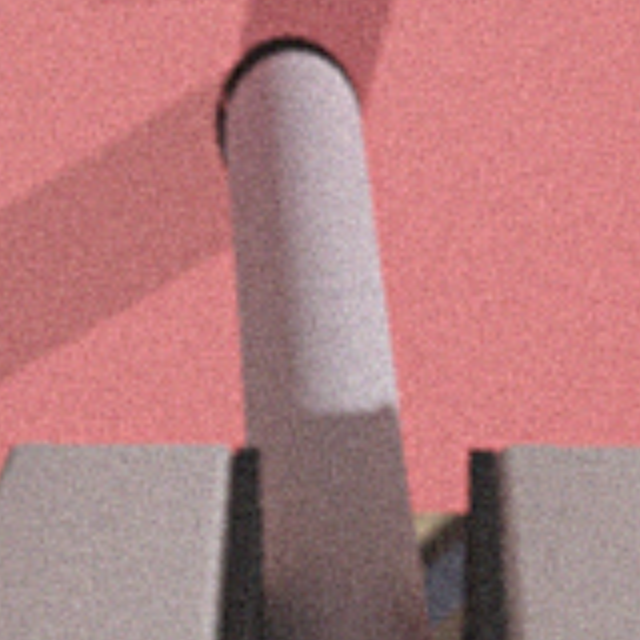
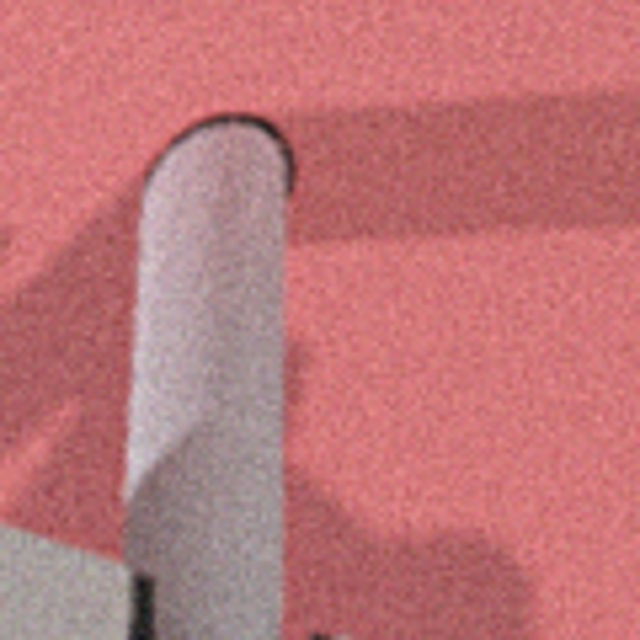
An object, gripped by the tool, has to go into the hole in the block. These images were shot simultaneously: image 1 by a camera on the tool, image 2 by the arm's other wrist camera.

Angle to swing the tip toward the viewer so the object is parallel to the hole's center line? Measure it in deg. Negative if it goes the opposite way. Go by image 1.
-3
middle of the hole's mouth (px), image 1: (287, 123)
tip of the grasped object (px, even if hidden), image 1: (292, 127)
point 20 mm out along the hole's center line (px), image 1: (307, 396)
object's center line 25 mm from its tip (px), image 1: (330, 507)
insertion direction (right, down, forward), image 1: [-0.02, -0.64, 0.77]
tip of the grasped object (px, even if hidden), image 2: (214, 188)
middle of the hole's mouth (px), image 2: (218, 186)
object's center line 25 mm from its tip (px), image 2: (201, 557)
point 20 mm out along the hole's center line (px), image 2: (205, 490)
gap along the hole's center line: 0.3 mm
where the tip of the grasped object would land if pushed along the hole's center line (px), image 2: (214, 184)
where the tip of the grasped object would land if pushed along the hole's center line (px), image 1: (292, 123)
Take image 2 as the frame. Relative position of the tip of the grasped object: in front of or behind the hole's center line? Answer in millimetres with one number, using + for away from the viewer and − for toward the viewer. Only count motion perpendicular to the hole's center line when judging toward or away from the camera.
-0.1
